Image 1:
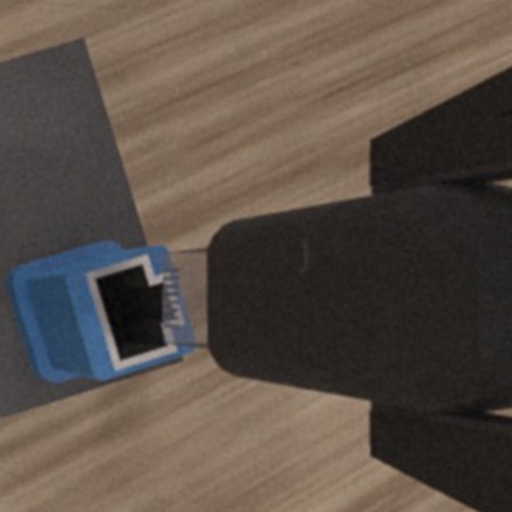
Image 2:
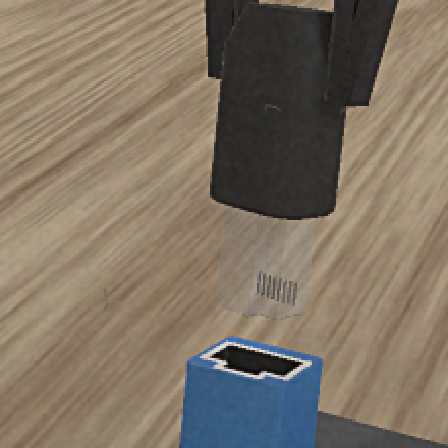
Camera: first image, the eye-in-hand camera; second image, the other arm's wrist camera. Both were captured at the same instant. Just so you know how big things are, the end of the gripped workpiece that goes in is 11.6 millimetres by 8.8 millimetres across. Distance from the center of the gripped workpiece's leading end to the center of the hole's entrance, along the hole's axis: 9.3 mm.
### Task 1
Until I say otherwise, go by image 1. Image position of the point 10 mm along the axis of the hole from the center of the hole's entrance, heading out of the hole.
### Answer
(170, 313)
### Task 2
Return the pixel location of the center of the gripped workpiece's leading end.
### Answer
(187, 297)
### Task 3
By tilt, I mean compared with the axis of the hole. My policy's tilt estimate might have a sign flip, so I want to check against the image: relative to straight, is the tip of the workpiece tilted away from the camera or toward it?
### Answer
The tip is tilted away from the camera.
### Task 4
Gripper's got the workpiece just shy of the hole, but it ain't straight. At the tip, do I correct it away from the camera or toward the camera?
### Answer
Toward
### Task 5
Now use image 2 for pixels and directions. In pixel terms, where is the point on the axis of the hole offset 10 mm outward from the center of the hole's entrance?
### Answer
(262, 295)
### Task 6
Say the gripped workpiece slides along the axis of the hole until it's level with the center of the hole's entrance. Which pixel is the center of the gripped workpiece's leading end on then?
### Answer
(254, 367)
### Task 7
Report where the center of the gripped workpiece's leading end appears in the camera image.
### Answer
(260, 306)
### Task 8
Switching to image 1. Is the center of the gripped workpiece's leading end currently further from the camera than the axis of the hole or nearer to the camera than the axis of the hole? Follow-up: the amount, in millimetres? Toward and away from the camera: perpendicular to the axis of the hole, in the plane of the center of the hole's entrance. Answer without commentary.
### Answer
3 mm further
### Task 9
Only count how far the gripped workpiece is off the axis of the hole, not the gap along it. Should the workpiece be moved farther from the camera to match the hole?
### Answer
No
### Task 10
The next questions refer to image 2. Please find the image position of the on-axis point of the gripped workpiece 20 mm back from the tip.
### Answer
(274, 171)
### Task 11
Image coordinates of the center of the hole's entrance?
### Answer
(256, 360)
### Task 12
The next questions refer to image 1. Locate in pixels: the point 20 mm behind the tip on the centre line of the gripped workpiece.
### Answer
(298, 297)
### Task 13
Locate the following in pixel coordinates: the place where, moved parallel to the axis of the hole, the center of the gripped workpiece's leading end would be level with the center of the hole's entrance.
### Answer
(149, 298)
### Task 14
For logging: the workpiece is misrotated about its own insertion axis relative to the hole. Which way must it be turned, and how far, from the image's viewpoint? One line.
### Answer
counterclockwise 16 degrees
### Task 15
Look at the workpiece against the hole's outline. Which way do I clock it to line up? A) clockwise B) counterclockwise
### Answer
B
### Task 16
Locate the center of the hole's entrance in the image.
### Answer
(131, 312)
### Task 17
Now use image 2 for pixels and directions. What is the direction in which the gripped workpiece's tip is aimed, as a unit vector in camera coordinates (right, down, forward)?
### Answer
[-0.10, 0.98, 0.15]
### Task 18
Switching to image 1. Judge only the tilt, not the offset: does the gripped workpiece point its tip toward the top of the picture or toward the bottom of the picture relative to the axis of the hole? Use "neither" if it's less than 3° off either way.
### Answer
neither
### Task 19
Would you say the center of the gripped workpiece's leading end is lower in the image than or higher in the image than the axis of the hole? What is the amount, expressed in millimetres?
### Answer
2 mm higher
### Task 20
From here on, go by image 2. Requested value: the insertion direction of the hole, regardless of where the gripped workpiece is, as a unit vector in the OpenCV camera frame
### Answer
[-0.09, 0.98, 0.18]
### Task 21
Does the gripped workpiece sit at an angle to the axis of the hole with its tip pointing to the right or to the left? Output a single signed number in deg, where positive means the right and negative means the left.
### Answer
-1
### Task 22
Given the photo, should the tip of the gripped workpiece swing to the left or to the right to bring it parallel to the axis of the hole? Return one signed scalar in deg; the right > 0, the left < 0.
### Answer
1
